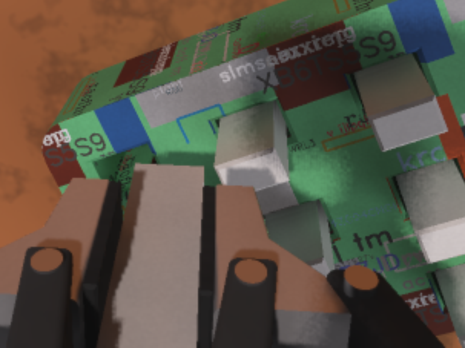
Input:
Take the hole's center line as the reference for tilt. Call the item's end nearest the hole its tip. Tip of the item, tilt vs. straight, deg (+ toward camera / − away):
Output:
2°
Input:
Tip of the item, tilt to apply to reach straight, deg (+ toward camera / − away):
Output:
-2°
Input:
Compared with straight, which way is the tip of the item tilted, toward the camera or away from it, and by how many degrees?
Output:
Toward the camera, 2°
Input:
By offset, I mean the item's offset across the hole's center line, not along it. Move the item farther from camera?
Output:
Yes
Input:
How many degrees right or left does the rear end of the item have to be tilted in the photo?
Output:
4° left.
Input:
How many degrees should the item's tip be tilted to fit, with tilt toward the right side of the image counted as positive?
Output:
4°
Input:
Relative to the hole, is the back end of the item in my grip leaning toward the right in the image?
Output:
Yes
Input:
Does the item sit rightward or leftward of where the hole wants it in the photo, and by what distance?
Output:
Rightward, 10 mm
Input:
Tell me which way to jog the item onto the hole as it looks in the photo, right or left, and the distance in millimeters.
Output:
Left, 10 millimeters
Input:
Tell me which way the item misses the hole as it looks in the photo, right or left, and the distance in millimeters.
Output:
Right, 10 millimeters
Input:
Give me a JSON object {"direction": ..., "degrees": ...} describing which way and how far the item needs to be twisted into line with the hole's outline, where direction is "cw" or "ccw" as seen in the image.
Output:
{"direction": "ccw", "degrees": 25}
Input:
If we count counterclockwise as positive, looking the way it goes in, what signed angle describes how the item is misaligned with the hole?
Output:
-25°
